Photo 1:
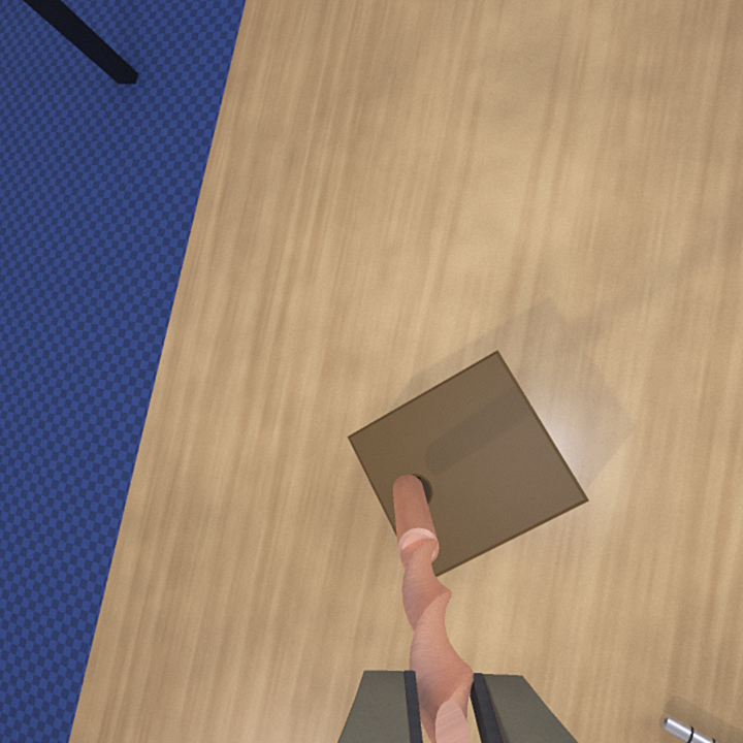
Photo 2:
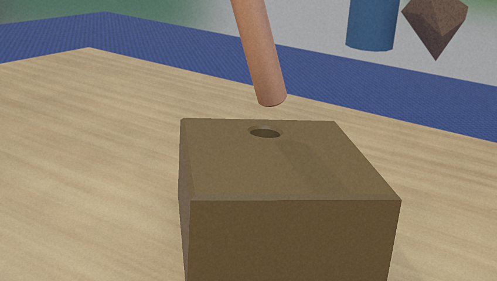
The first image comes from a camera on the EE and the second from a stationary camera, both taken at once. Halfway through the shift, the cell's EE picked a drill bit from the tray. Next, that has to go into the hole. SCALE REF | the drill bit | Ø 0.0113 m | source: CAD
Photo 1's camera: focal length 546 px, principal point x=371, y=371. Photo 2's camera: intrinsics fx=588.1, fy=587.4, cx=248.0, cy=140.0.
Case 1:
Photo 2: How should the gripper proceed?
Swing the drill bit's tail end 17 degrees to the right and 12 degrees away from the viewer, pivoting on its leading end. Shift the drill bit 2 mm to the left. Then slide it straight in.
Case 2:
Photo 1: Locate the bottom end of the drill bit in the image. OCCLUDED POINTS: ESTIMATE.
x=407, y=488
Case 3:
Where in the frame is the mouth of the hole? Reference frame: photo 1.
x=415, y=491
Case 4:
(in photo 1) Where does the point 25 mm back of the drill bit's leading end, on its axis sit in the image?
x=411, y=511
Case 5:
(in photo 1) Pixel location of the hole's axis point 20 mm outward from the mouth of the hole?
x=403, y=495
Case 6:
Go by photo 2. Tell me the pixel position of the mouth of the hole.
x=265, y=131
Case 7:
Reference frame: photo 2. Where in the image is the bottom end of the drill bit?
x=273, y=100
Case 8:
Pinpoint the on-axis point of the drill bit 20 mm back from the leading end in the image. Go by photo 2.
x=260, y=53
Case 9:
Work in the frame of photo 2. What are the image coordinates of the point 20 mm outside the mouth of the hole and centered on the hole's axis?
x=269, y=81
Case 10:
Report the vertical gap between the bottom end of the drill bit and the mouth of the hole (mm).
13
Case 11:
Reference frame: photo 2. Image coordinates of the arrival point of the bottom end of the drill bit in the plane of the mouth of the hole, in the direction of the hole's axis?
x=270, y=132
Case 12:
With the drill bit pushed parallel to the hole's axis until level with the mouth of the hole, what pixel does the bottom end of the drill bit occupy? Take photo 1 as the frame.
x=415, y=486
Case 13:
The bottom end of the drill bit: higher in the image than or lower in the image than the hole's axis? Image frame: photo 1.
Higher
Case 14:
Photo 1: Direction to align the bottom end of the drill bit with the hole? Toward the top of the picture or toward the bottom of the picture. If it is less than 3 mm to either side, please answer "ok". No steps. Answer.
ok
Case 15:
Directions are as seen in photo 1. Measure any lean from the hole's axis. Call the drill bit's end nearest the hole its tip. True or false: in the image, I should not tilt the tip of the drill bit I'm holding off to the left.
True
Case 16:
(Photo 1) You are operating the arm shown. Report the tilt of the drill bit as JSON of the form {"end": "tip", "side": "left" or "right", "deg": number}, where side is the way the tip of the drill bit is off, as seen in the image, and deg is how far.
{"end": "tip", "side": "left", "deg": 16}
